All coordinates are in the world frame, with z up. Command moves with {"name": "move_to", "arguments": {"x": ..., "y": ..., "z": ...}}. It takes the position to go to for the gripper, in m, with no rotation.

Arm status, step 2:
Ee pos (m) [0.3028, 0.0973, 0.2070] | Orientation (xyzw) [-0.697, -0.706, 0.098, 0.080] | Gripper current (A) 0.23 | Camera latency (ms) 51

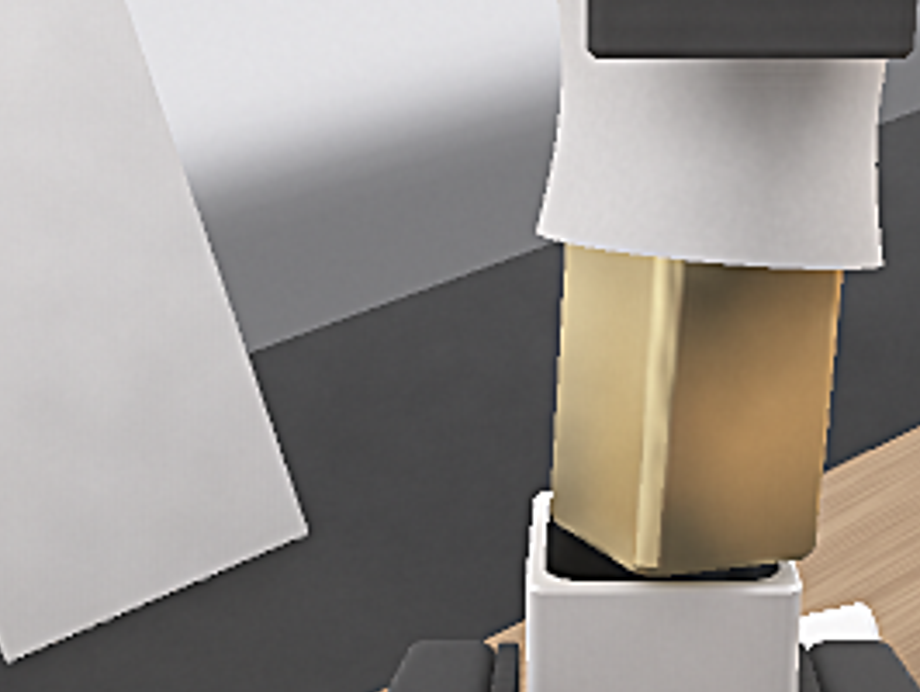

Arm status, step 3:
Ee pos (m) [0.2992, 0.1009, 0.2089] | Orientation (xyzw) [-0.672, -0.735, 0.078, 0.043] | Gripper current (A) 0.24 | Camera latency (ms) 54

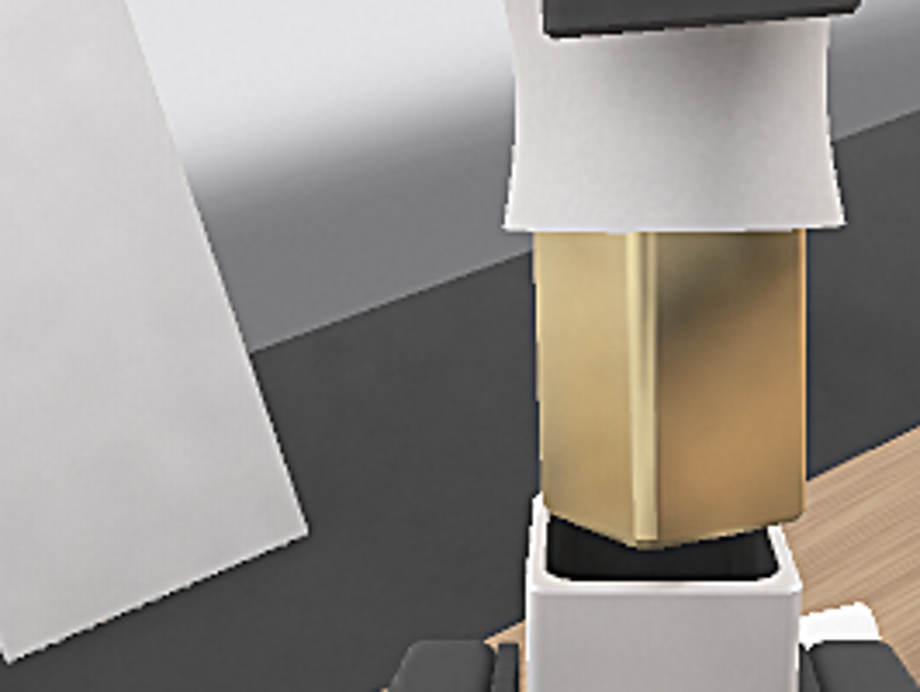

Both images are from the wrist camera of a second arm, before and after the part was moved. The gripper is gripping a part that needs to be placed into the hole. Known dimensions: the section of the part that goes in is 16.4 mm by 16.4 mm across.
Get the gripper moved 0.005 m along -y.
{"name": "move_to", "arguments": {"x": 0.2992, "y": 0.0959, "z": 0.2089}}

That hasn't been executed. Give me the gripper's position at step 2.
[0.3028, 0.0973, 0.2070]
